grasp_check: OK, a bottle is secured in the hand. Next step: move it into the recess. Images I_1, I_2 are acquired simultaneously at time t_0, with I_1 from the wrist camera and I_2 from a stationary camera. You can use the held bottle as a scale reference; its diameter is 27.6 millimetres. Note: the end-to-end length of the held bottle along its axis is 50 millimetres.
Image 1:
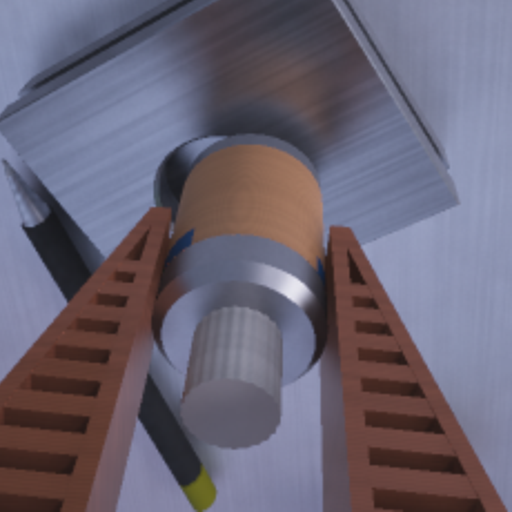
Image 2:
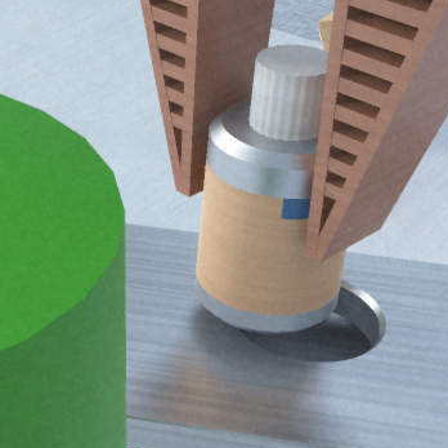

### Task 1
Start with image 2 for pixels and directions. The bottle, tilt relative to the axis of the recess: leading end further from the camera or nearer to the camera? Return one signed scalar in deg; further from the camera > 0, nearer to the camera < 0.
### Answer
-1.1
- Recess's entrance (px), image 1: (224, 196)
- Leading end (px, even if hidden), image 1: (253, 185)
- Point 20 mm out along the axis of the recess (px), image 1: (209, 265)
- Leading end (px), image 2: (264, 298)
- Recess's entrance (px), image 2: (306, 313)
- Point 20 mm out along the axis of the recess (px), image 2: (323, 227)
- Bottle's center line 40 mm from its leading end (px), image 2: (289, 111)
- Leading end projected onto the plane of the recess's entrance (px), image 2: (262, 310)
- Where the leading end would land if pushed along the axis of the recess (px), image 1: (255, 177)
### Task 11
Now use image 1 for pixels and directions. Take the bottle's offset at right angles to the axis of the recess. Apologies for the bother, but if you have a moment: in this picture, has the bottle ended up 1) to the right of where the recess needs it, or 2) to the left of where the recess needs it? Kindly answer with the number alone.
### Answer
1
